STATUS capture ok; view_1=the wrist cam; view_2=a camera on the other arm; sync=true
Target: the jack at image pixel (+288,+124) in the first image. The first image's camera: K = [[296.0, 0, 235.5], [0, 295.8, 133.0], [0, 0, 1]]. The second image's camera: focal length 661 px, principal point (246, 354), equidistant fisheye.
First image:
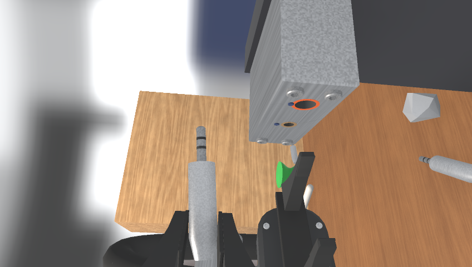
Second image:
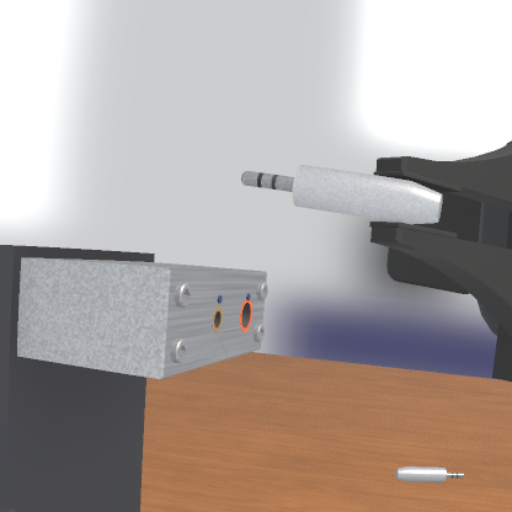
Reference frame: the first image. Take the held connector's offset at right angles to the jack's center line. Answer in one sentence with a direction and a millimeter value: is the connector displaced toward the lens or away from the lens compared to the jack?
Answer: It is displaced 4.6 mm toward the lens.
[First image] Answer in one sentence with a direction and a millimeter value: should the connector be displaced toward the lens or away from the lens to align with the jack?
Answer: It should be displaced 4.6 mm away from the lens.
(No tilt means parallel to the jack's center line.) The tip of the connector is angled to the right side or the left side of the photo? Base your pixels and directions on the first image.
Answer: It is angled to the left side.
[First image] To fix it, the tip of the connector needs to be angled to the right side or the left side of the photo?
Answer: It needs to be angled to the right side.
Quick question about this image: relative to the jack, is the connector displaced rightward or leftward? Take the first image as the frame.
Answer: It's displaced leftward.
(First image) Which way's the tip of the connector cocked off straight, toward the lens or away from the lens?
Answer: Toward
